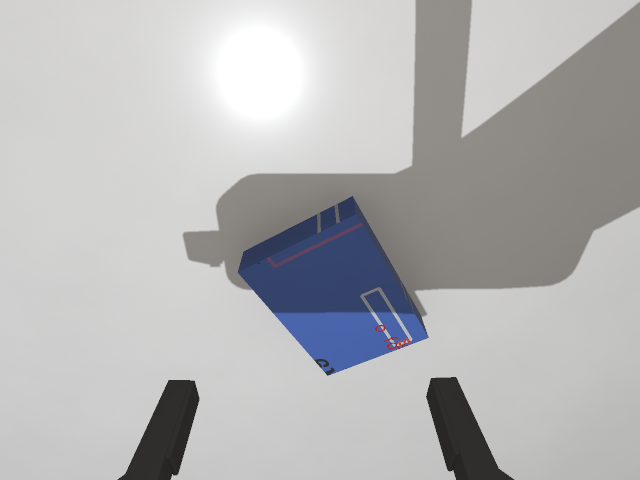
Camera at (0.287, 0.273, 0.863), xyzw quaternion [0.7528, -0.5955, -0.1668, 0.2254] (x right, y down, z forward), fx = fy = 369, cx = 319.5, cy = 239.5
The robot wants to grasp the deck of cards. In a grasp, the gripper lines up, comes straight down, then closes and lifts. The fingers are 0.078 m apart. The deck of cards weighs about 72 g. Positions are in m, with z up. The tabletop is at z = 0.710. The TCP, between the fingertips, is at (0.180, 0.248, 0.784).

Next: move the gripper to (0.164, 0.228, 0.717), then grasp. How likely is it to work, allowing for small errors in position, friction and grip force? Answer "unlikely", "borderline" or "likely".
borderline
